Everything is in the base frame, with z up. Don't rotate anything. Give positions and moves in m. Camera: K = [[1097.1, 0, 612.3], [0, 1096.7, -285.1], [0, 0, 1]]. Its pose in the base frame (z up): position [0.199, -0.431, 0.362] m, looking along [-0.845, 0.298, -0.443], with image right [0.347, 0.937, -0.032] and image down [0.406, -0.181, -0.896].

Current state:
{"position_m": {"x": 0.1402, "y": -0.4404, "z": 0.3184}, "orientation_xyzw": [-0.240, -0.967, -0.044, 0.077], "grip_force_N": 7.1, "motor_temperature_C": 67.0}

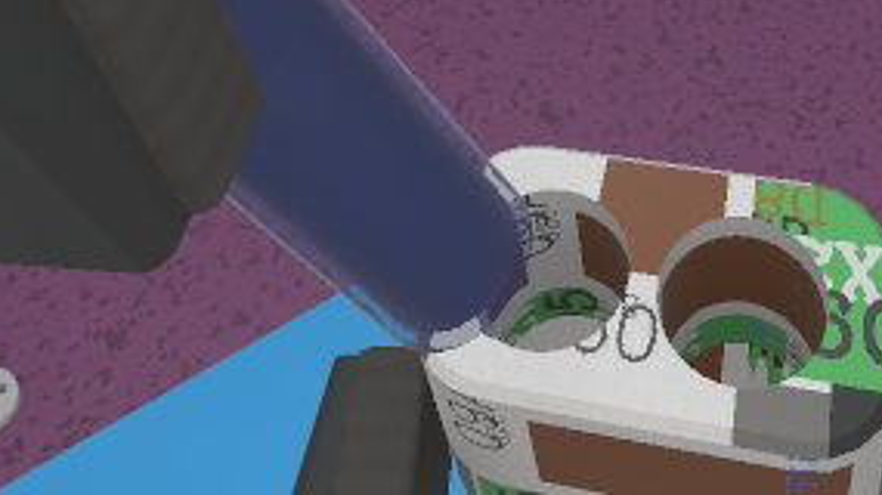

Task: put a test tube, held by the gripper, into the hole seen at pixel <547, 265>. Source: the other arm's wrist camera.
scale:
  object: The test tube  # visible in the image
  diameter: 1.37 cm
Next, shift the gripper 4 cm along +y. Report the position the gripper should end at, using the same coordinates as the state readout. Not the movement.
{"x": 0.1402, "y": -0.4004, "z": 0.3184}

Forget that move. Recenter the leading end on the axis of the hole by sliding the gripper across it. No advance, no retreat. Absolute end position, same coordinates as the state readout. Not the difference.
{"x": 0.1335, "y": -0.4326, "z": 0.3198}
